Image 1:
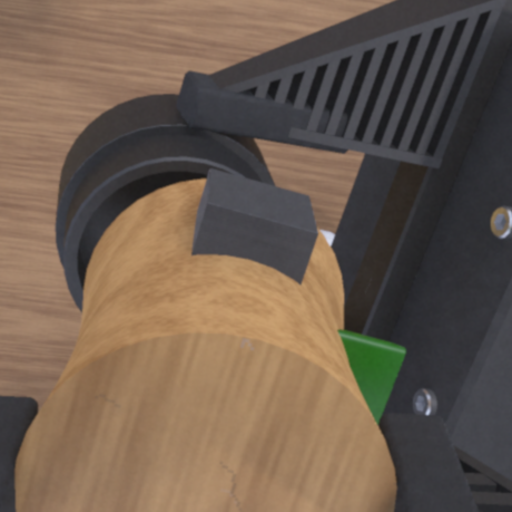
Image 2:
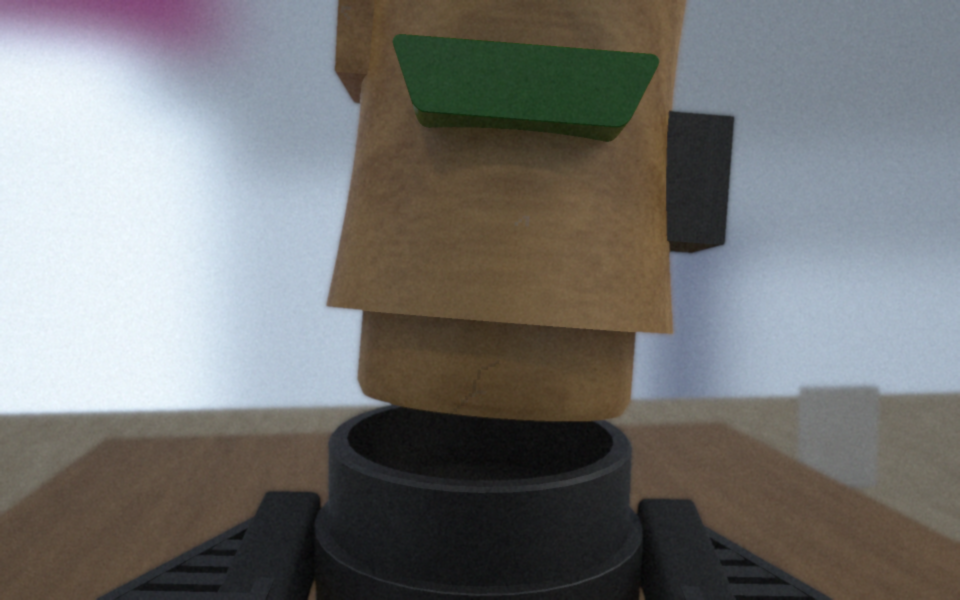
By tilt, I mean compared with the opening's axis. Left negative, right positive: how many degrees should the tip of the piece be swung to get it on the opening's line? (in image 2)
3°

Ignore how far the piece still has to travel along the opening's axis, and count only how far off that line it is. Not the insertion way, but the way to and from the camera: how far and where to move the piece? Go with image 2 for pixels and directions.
5.1 mm farther from the camera

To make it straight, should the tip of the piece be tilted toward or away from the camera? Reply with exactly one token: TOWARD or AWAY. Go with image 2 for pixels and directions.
AWAY

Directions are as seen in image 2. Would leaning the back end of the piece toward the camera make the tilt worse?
No

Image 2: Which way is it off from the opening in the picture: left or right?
Right

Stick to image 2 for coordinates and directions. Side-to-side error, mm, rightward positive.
1.2 mm
